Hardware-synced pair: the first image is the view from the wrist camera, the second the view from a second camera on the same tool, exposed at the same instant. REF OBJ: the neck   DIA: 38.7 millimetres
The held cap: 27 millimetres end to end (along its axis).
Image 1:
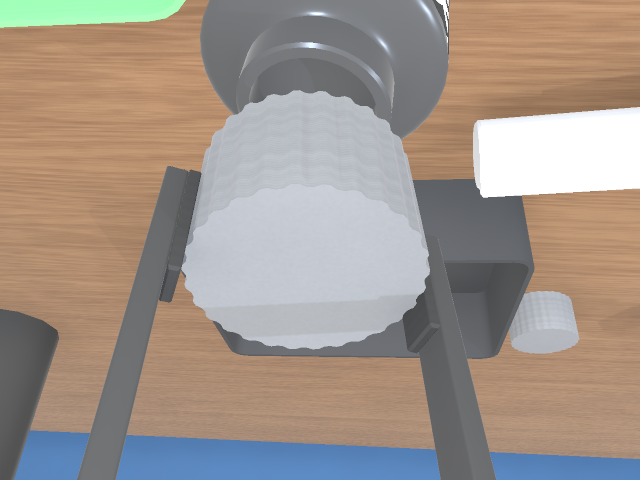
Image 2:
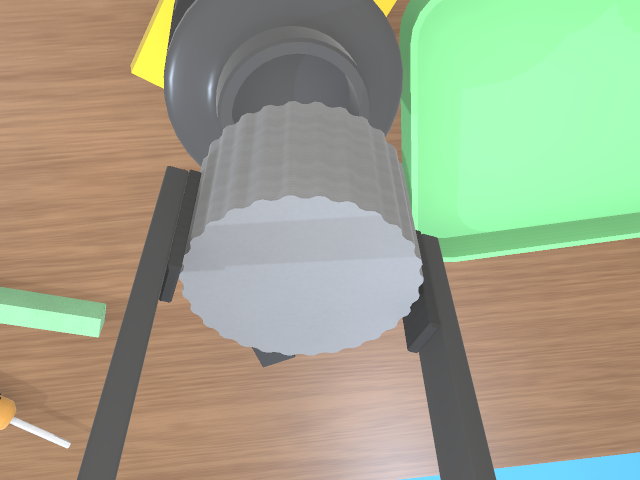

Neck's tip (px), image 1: (312, 112)
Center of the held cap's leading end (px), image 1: (306, 181)
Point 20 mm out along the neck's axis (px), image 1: (299, 172)
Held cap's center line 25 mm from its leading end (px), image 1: (306, 270)
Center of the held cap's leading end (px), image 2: (302, 190)
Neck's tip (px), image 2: (296, 118)
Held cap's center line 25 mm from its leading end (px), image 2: (302, 278)
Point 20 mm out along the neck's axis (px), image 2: (309, 153)
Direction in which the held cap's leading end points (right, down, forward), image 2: [-0.02, -0.70, 0.72]
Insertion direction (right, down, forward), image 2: [-0.18, -0.56, 0.81]
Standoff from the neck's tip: 2.7 cm
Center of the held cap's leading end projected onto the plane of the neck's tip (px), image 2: (286, 137)
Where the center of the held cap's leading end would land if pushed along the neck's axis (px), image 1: (323, 97)
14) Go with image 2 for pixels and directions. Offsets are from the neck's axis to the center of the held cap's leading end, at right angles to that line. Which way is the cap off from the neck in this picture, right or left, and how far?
Left, 4 mm
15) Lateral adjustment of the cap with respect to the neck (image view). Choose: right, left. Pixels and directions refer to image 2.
Right
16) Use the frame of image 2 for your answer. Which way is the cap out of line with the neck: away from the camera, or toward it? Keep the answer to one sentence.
It is out of line away from the camera.
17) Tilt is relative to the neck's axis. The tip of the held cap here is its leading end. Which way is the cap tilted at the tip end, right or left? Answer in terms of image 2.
Right
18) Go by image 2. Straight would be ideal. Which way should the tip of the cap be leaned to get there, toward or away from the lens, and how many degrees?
Away from the lens, 7°
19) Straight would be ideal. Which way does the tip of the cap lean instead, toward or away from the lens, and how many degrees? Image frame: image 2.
Toward the lens, 7°
